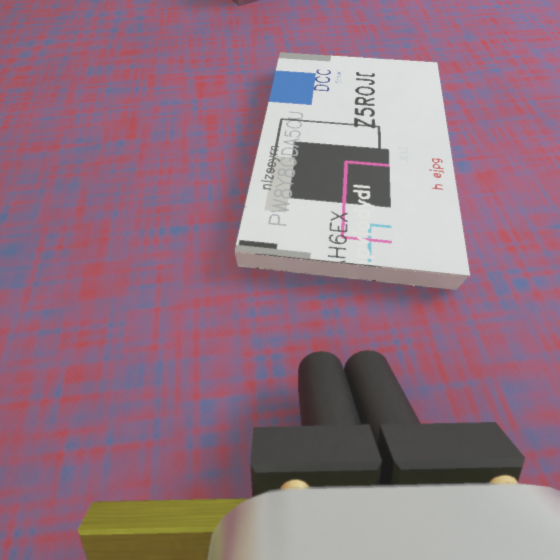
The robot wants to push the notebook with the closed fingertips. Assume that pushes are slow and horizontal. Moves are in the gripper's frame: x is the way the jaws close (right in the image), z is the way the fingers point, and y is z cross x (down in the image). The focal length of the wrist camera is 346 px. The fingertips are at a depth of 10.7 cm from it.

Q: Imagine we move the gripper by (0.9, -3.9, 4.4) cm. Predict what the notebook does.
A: It slides along with almost no turn.

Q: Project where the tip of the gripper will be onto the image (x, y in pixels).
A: (348, 224)

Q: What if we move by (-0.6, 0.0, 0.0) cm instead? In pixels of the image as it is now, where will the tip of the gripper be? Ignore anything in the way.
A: (323, 376)
